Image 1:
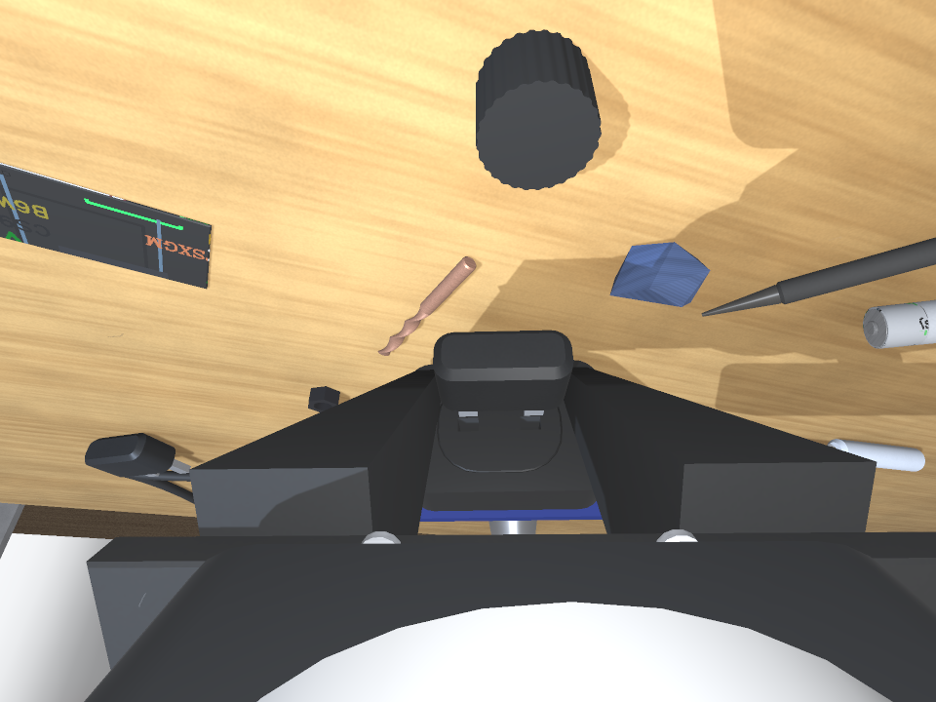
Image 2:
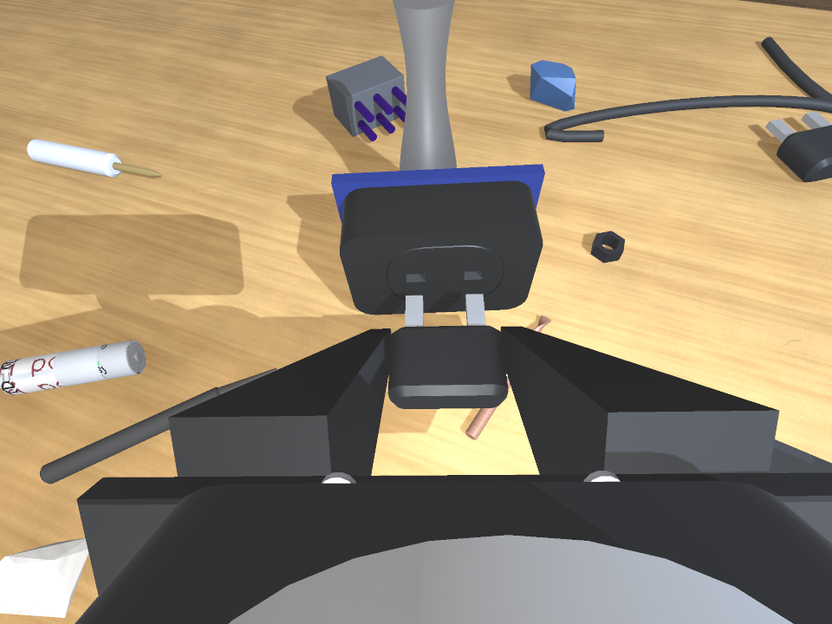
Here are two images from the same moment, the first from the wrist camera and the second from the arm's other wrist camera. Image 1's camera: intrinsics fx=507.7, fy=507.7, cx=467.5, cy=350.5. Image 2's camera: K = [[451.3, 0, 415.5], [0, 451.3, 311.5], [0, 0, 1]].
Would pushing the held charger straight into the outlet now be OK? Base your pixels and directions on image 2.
No. Shift the held charger 0.8 mm right and 0.9 mm closer to the camera. Then slide it straight in.
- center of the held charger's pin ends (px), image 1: x=500, y=411
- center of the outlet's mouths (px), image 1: x=499, y=423
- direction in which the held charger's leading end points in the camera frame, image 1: [0.04, 0.50, 0.87]
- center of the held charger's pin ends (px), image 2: x=444, y=297
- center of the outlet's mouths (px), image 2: x=444, y=276
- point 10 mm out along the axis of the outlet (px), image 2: x=446, y=298
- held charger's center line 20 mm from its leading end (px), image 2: x=445, y=343
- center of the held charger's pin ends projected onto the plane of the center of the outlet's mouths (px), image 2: x=442, y=278
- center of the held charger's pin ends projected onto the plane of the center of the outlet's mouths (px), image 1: x=501, y=421
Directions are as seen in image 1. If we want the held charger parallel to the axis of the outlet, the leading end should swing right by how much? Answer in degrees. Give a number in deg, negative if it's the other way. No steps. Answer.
1
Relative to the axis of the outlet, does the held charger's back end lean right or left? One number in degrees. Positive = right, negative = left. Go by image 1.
1
